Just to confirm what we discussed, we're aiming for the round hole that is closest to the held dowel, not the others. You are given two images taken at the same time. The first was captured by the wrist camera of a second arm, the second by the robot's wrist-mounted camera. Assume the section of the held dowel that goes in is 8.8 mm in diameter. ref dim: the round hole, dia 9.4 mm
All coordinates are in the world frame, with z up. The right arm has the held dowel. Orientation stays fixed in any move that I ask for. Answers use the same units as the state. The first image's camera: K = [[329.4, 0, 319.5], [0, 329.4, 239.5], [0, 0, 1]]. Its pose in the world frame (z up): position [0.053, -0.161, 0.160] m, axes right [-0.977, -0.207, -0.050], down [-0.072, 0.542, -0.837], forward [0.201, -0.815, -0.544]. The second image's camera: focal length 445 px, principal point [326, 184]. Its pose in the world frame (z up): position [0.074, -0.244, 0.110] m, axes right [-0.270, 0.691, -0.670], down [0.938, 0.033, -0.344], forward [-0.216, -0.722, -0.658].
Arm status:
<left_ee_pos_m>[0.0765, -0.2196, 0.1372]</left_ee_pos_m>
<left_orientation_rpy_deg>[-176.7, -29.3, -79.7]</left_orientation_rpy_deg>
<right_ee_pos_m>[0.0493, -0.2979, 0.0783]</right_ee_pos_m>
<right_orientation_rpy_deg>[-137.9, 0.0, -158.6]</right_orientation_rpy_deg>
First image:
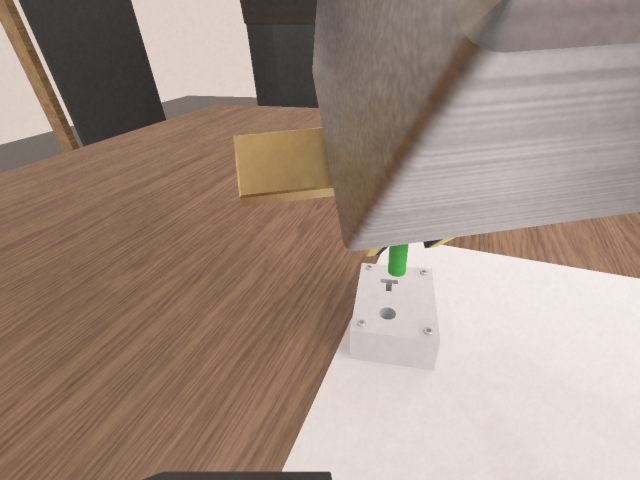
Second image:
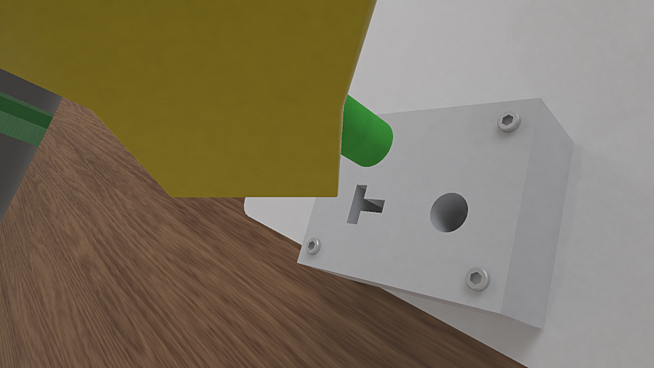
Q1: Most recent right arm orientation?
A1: [-137.9, 0.0, -158.6]
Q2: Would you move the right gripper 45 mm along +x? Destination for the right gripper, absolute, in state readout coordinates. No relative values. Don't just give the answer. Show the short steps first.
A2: Now at [0.0493, -0.2979, 0.0783]
Move by [0.0450, 0.0000, 0.0000]
x: 0.0493 + 0.0450 = 0.0943
y: -0.2979 + 0.0000 = -0.2979
z: 0.0783 + 0.0000 = 0.0783
Final answer: [0.0943, -0.2979, 0.0783]
